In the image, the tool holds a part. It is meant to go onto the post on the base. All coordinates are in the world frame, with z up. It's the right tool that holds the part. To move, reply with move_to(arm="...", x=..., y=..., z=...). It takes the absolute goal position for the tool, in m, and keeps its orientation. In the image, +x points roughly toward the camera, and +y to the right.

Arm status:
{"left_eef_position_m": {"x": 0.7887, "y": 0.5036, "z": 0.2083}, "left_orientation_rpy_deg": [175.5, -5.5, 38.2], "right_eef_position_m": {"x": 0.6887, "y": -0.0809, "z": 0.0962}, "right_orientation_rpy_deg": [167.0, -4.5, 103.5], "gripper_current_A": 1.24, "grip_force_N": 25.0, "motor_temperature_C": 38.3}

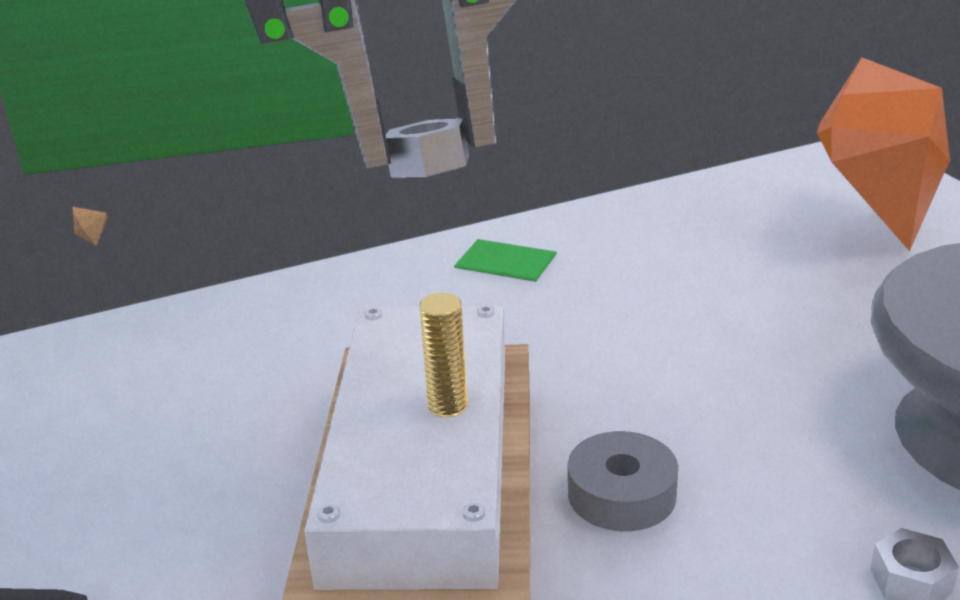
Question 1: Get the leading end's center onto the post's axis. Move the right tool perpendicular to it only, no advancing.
move_to(arm="right", x=0.6890, y=-0.0810, z=0.0962)

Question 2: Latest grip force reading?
25.0 N

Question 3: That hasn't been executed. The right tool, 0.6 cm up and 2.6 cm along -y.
move_to(arm="right", x=0.6887, y=-0.1069, z=0.1022)
